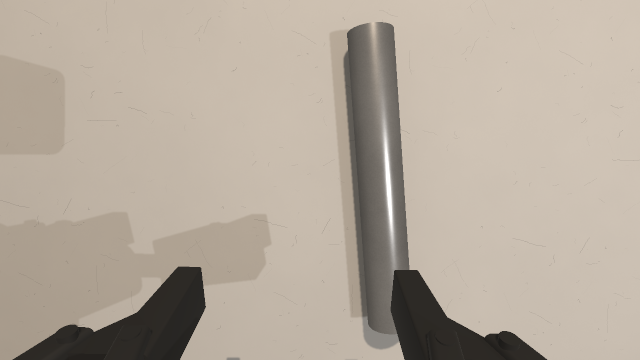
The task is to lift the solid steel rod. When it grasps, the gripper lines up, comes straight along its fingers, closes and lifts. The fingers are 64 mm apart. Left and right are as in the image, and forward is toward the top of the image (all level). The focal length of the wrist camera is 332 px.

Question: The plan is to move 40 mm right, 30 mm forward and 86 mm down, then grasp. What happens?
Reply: It's held firmly, and lifts cleanly.

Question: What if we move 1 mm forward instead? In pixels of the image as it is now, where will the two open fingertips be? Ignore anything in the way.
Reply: [203, 285] and [392, 288]

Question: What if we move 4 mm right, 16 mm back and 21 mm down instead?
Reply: [233, 306] and [390, 308]
